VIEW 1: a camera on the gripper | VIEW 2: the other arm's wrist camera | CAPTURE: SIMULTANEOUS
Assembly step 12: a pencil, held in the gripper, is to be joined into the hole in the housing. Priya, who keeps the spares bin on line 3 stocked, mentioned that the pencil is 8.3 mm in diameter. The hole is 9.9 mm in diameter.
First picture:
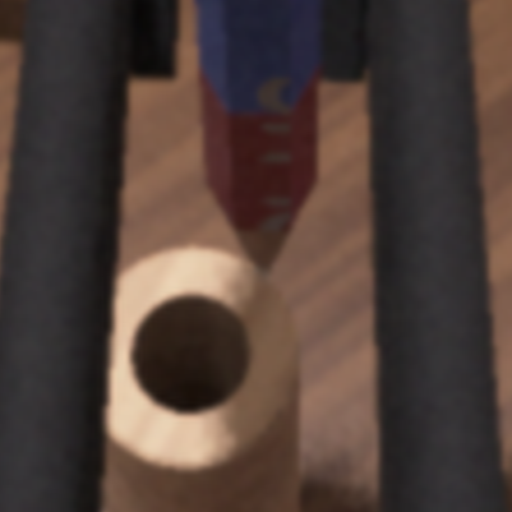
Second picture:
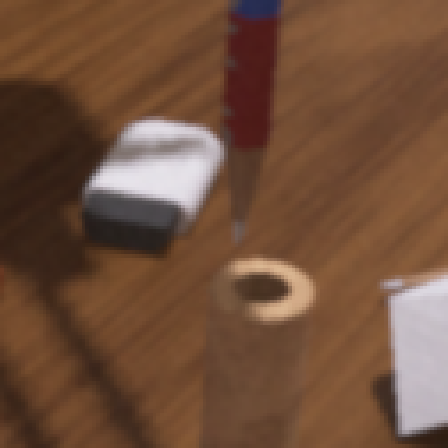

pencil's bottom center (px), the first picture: [263, 275]
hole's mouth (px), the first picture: [190, 353]
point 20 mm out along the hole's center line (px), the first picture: [182, 260]
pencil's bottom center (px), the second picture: [238, 243]
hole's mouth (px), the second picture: [262, 287]
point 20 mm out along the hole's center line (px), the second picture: [271, 181]
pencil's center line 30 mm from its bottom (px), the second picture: [250, 65]
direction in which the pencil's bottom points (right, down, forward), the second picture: [-0.05, 0.73, 0.68]
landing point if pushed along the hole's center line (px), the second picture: [234, 301]
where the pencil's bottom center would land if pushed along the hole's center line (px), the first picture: [264, 326]

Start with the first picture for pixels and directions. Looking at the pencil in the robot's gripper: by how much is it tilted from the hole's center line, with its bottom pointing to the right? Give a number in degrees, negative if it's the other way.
-0.1

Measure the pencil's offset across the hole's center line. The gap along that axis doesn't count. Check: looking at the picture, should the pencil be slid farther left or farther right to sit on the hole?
Farther left

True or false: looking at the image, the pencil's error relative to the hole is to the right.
True

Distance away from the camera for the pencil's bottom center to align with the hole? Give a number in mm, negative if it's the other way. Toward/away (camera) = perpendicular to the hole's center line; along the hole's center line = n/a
-2

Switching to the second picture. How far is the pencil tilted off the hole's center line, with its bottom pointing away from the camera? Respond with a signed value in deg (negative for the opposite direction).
0.1

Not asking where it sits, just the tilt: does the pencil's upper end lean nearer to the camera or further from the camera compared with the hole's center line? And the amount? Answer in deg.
nearer, 0.1°
